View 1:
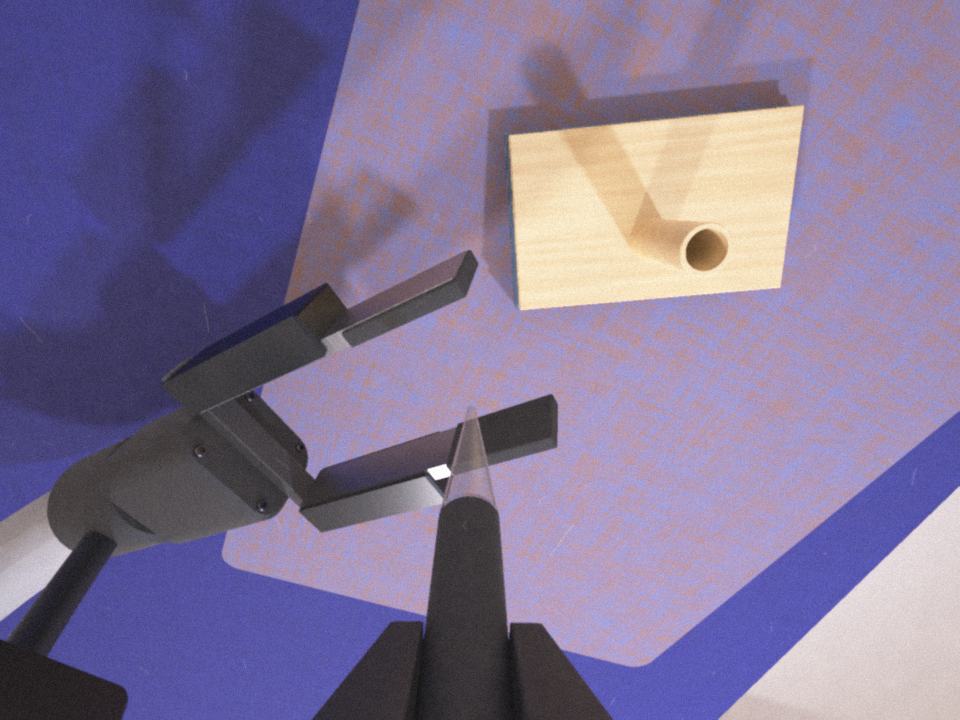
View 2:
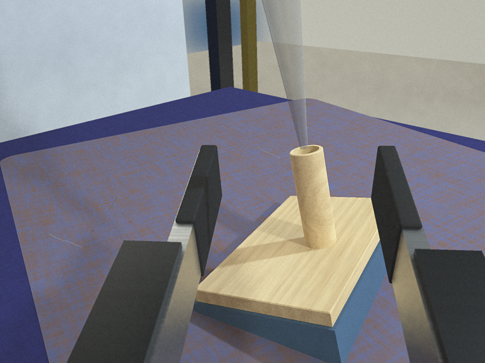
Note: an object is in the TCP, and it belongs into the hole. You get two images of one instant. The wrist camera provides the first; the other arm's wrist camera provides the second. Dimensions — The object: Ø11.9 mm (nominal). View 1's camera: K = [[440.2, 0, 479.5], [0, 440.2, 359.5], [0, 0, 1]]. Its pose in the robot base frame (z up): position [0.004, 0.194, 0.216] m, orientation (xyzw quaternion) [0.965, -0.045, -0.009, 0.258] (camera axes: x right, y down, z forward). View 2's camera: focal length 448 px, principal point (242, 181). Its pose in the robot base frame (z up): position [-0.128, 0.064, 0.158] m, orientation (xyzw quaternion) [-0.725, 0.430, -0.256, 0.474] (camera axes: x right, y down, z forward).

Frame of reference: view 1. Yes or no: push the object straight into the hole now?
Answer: No. Move the object 76.0 mm right and 44.6 mm up in the image. Then push it straight in.
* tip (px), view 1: (471, 409)
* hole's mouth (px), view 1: (706, 250)
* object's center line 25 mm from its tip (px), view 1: (470, 452)
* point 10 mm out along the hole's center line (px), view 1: (722, 253)
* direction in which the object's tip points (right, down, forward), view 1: [-0.01, -0.33, 0.95]
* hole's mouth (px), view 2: (305, 150)
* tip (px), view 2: (304, 148)
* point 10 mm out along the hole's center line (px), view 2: (302, 131)
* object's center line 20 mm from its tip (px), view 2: (294, 84)
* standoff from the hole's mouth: 26.8 mm
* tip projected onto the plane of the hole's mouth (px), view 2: (316, 224)
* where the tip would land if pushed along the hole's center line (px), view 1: (473, 377)

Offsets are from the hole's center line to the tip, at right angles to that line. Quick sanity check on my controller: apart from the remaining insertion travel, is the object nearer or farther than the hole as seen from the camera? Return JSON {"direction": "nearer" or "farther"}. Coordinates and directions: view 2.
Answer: {"direction": "nearer"}
